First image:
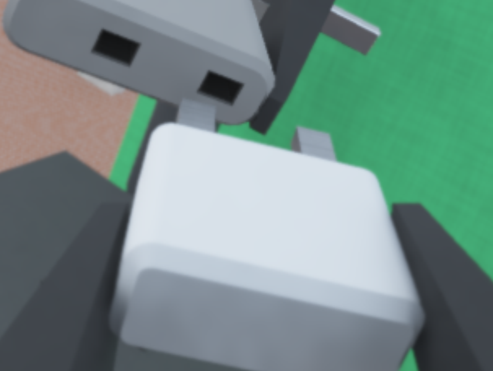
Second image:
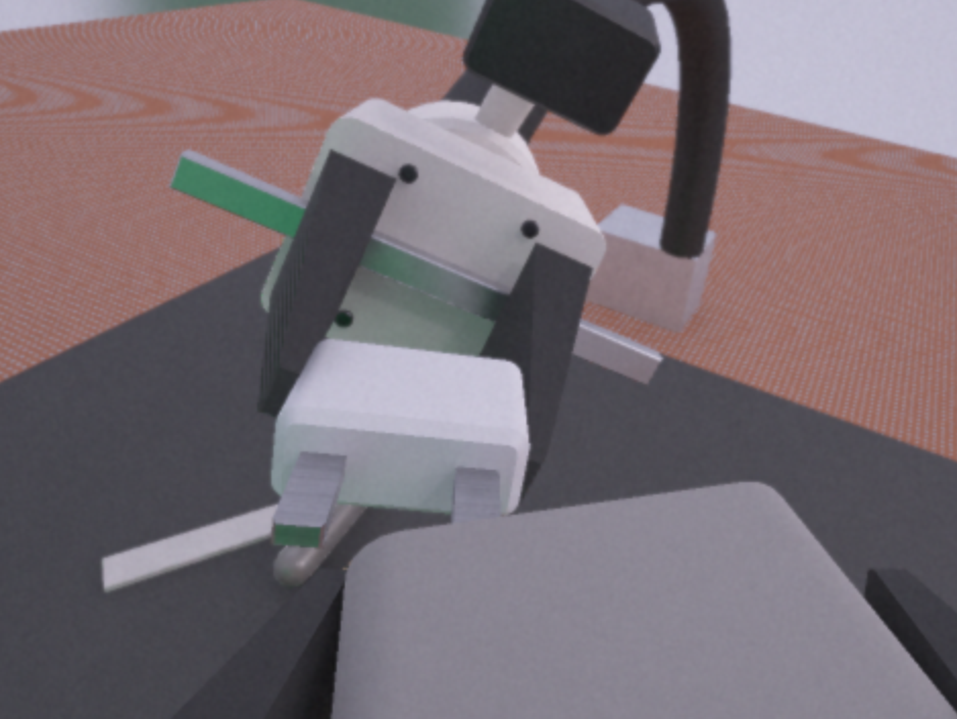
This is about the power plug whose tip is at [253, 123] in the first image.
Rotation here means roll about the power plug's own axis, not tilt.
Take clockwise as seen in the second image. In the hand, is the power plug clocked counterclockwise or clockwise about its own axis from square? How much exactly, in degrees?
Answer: Counterclockwise, 16°
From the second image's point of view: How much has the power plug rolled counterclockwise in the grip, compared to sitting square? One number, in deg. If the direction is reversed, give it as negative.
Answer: 16
